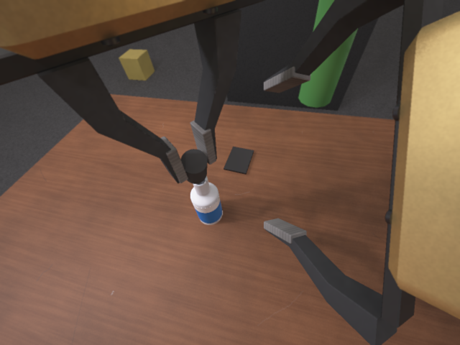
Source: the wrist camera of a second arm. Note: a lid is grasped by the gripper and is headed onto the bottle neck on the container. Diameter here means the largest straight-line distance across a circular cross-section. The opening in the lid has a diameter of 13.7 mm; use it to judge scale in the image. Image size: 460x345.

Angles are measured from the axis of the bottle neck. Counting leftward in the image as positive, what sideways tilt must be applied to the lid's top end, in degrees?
4°

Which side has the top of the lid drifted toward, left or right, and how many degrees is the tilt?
Right, 4°
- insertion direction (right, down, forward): [0.06, 0.60, 0.79]
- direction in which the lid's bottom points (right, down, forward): [-0.12, 0.31, 0.94]
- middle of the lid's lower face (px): (195, 173)
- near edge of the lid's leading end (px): (198, 183)
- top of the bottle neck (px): (199, 179)
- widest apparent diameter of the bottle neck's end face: 16 px
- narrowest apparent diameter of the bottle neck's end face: 12 px
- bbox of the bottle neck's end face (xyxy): [191, 173, 207, 185]

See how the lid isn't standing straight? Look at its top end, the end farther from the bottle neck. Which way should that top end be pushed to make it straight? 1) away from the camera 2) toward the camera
1
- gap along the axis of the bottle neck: 9.6 mm
